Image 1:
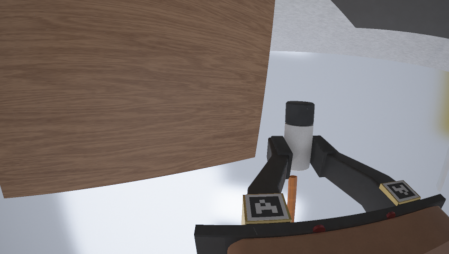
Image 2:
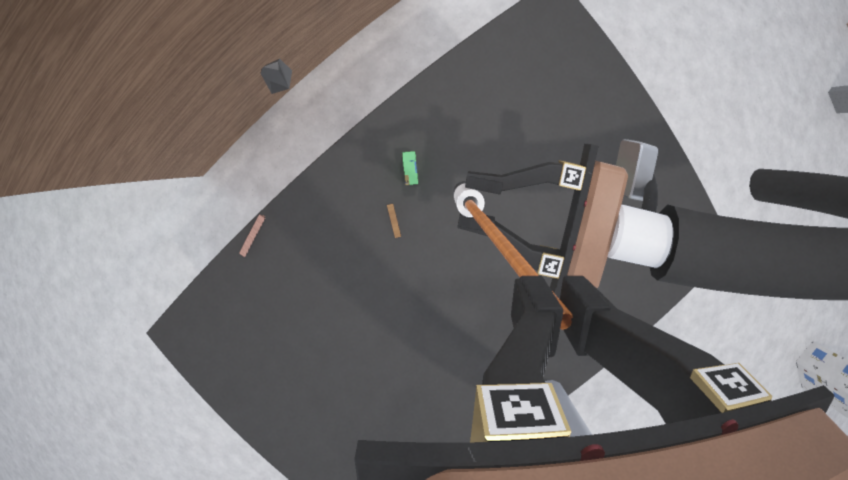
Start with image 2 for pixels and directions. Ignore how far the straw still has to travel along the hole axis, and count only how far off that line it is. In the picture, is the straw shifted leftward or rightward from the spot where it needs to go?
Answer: It's shifted leftward.
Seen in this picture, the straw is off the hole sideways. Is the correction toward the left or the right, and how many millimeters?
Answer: Toward the right, 1.6 mm
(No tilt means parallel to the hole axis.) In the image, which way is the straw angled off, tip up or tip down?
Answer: Tip up
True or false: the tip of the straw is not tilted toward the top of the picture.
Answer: False
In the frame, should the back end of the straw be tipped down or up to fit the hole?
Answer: up
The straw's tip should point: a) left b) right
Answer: b
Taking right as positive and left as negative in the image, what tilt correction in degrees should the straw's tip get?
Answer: 6°
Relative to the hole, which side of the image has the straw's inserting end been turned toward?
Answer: Left
